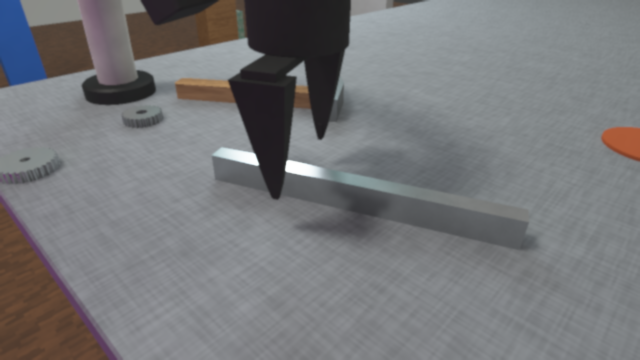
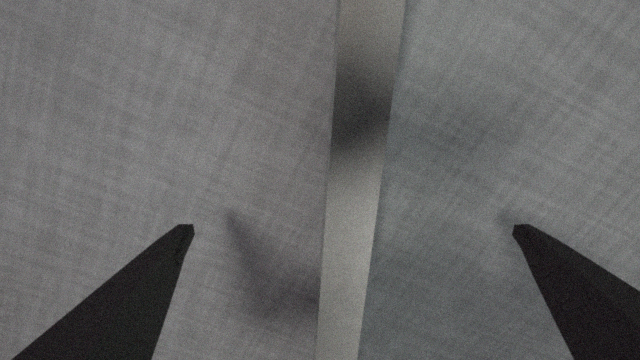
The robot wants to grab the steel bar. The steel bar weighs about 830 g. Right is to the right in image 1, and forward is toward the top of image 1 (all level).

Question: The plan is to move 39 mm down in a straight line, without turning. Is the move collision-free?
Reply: No
